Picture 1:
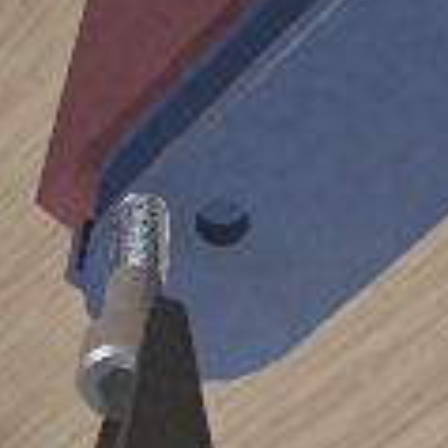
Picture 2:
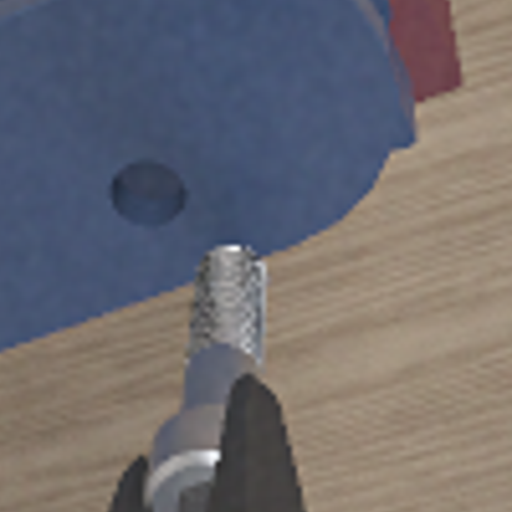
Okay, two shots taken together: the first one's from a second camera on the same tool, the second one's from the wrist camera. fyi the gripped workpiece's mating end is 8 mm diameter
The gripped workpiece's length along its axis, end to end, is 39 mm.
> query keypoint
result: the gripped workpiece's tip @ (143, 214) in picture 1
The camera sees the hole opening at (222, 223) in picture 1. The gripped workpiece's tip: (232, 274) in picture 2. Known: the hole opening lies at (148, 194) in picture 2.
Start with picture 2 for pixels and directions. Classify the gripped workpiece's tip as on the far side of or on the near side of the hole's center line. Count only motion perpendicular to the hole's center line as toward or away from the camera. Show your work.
Picture 2: tip at (232, 274), hole at (148, 194)
Picture 1: tip at (143, 214), hole at (222, 223)
Let g be the gap along the axis, d the offset away from picture 2's camera, and s the offset to the right in picture 2
s ≈ 10.2 mm
In picture 2 it looks 6.9 mm out along the axis: 0.51 g + 0.86 d - 0.05 s = 6.9
In picture 1 it looks -1.2 mm out along the axis: 0.54 g - 0.81 d + 0.23 s = -1.2
Solving: g = 3.4 mm, d = 6.6 mm
Final answer: Far side

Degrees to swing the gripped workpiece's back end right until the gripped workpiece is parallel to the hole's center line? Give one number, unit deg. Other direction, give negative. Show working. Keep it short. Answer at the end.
Tip at (232, 274)
30 mm back along its center line: (217, 446)
If it were straight, that would be at (217, 446)
The difference has a component of 0.0 px left
At about 10.71 px/mm, that's 0.0 / 10.71 = 0.0 mm
Its back end leans asin(0.0 / 30) = 0° that way
Final answer: 0

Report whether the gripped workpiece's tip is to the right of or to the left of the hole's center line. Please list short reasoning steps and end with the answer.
Tip at (232, 274), hole at (148, 194)
Gap along the axis ≈ 3.3 mm
Pushed straight in, it lands at (233, 258)
Its miss has a component of 93.0 px right
Scale that way ≈ 9.16 px/mm
Offset = 93.0 / 9.16 = 10.2 mm
Final answer: Right
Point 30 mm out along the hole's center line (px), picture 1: (222, 349)
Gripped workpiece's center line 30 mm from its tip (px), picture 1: (130, 342)
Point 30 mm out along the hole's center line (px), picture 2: (119, 356)
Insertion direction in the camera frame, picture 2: [0.00, -0.44, 0.90]
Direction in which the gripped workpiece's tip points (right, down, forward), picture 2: [0.00, -0.44, 0.90]
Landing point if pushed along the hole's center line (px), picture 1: (144, 202)

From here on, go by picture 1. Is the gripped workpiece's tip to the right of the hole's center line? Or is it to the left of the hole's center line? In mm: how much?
Left, 11.8 mm

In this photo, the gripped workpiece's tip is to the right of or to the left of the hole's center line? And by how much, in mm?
Left, 11.8 mm
